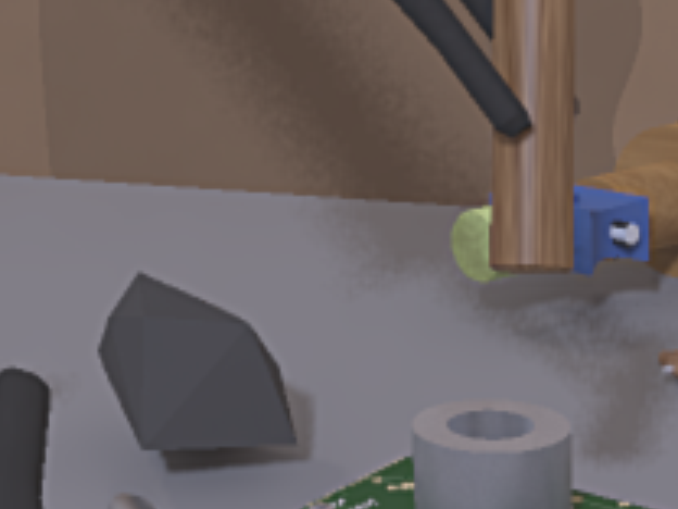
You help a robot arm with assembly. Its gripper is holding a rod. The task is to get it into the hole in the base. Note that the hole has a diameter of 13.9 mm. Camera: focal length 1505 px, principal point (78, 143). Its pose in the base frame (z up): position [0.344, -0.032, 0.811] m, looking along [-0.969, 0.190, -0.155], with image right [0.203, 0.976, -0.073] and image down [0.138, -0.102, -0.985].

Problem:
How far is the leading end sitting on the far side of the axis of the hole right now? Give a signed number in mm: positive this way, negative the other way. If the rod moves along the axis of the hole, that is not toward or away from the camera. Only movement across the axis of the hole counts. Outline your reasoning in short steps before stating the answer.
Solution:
Leading end at (530, 271), hole at (490, 424)
Gap along the axis ≈ 25.6 mm
Pushed straight in, it lands at (534, 426)
Its miss has a component of 0.5 px toward the camera
Scale that way ≈ 2.14 px/mm
Offset = 0.5 / 2.14 = 0.2 mm
Answer: -0.2
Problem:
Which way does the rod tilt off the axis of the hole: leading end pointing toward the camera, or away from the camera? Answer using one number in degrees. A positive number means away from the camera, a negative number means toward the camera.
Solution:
-18
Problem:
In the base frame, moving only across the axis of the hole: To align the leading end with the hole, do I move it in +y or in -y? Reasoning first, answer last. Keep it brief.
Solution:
Move right ≈ -6.9 mm, along [0.46, 0.89, 0.00]
Move away from the camera ≈ 0.2 mm, along [-0.89, 0.46, 0.00]
y: -6.9 × 0.89 + 0.2 × 0.46 = -6.0 mm
Answer: -y
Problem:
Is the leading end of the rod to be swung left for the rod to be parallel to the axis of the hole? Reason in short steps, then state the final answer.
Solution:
Leading end at (530, 271)
30 mm back along its center line: (533, 85)
If it were straight, that would be at (525, 84)
The difference has a component of 8.6 px right
At about 6.59 px/mm, that's 8.6 / 6.59 = 1.3 mm
Its tail end leans asin(1.3 / 30) = 2° that way, so its leading end points left
Answer: no
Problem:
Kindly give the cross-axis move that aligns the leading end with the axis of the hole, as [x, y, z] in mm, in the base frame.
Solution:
[-3.4, -6.1, 0.0]
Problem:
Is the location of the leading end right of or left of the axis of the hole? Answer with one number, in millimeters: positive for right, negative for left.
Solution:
6.9
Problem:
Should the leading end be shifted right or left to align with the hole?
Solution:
left
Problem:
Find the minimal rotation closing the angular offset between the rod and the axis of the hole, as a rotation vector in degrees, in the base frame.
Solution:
[11, 15, 0]
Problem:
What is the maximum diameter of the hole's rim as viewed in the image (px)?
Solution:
88 px
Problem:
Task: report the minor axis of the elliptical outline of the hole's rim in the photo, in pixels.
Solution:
30 px
